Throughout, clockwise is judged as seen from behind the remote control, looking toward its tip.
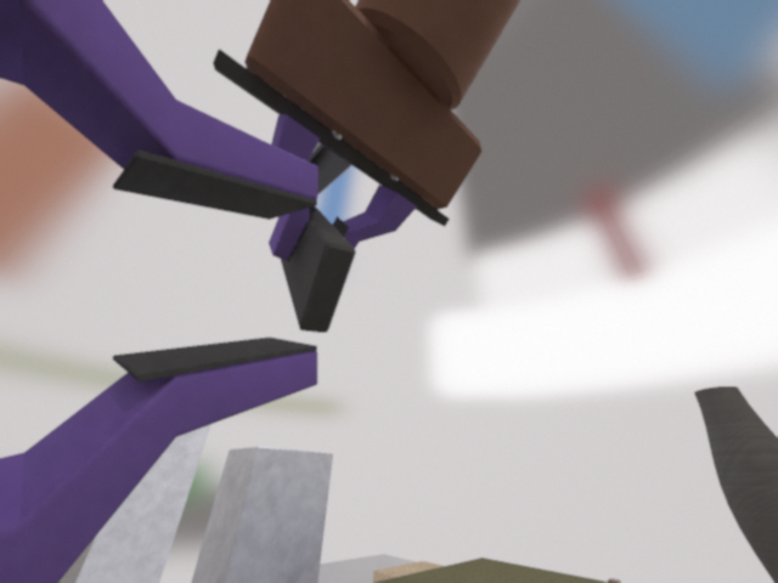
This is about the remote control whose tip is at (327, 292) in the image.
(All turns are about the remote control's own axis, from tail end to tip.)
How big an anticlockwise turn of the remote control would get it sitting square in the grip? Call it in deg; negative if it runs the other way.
11
